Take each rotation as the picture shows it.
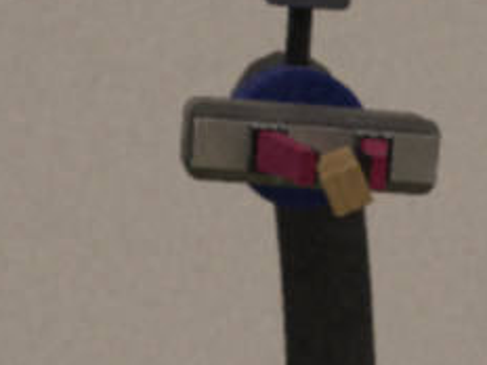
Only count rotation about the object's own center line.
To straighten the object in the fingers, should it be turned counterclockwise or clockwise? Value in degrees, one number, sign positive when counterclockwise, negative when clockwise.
-27

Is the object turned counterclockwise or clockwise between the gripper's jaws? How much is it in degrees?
27° counterclockwise
